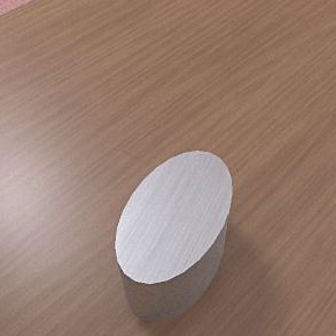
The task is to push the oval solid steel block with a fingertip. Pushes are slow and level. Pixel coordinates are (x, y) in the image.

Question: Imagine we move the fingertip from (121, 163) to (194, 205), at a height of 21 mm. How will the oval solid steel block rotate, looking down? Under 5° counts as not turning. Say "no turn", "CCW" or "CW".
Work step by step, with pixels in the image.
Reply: In the image, it goes mostly right.
The center of mass is at (176, 234). Projected to the push's height, it's at (176, 227).
The push's line passes above the center of mass.
Pushing right, above the center of mass, turns it clockwise.
Answer: CW
